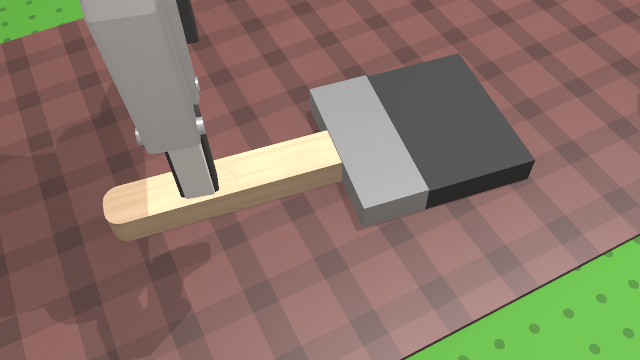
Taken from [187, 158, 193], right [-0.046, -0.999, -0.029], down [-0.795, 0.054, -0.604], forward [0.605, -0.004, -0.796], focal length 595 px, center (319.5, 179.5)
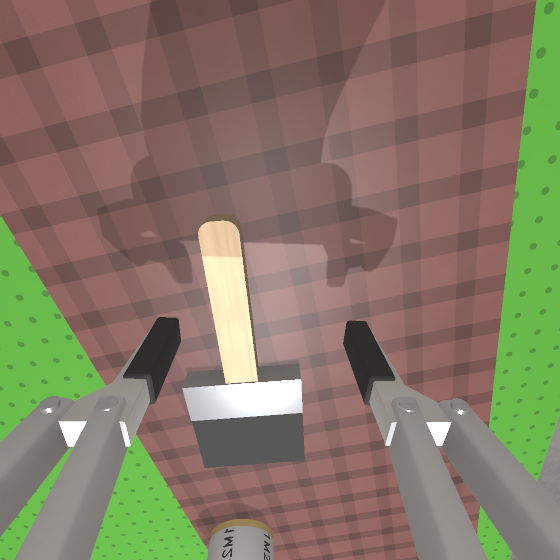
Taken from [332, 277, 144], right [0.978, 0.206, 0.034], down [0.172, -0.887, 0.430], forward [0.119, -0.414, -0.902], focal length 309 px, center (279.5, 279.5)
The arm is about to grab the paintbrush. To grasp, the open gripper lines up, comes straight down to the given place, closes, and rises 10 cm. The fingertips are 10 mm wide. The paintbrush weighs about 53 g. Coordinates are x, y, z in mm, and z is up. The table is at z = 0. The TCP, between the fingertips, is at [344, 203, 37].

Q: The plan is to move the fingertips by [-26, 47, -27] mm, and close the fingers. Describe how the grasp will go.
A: The fingers miss it, and close on air.

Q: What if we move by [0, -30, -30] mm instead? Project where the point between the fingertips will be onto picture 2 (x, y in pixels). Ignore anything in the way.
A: [253, 345]

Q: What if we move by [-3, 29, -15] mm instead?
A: [269, 253]

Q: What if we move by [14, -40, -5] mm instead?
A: [277, 396]
